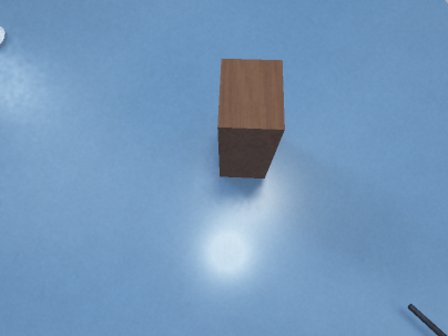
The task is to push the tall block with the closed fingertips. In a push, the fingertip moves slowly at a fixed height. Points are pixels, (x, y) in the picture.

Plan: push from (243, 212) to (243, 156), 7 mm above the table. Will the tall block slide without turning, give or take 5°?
Yes
